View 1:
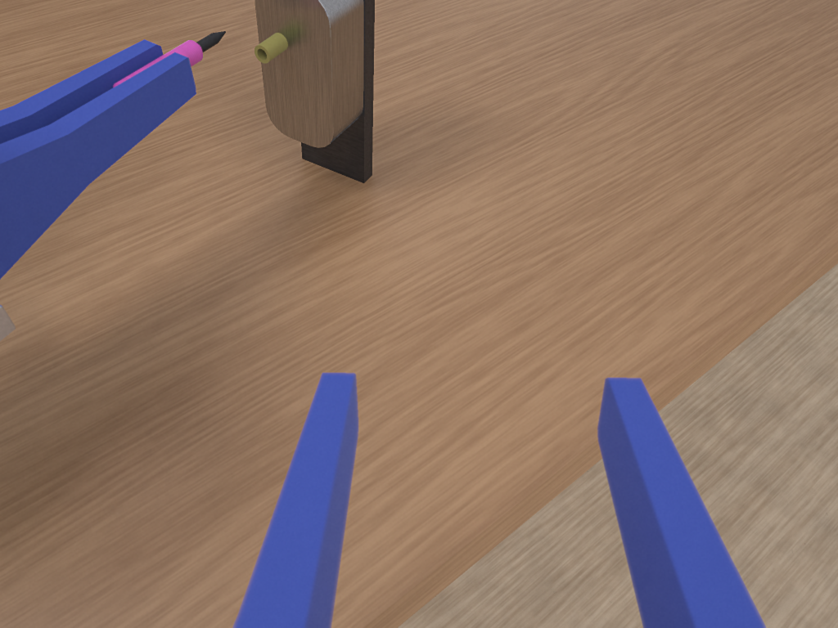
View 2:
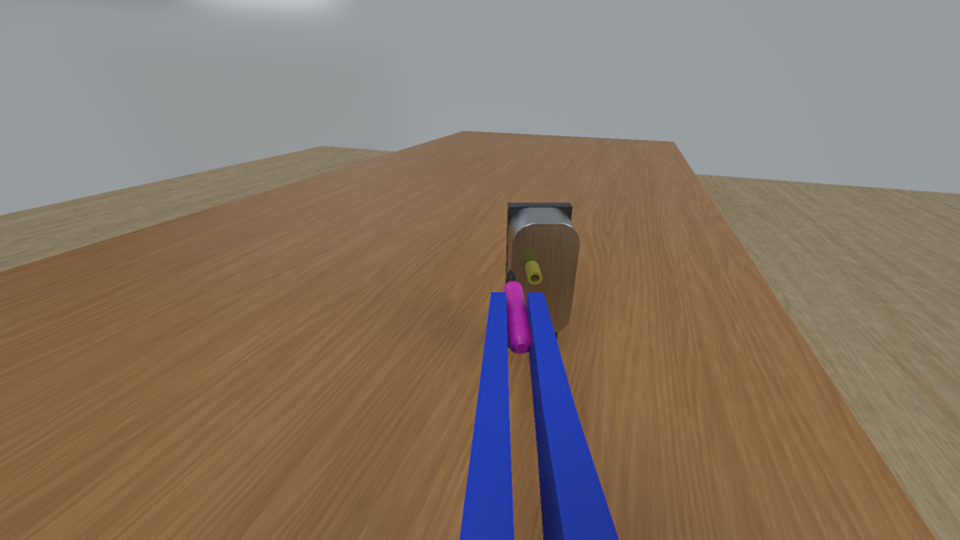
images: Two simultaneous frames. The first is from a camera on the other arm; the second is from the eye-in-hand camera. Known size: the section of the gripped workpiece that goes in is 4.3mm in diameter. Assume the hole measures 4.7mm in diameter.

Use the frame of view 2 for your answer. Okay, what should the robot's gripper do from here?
Move the gripped workpiece 11 mm right and 10 mm farther from the camera. Then slide it straight in.
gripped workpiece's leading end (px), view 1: [225, 31]
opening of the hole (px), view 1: [262, 54]
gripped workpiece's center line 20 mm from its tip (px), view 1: [191, 52]
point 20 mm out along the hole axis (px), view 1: [230, 76]
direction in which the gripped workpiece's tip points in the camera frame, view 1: [0.48, -0.62, 0.61]
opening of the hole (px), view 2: [534, 278]
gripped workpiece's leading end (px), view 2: [509, 270]
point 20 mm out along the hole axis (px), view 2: [540, 300]
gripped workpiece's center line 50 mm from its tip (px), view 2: [519, 335]
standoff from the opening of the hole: 5 mm
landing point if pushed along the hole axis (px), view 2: [509, 265]
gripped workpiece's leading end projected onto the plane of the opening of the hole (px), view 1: [232, 27]
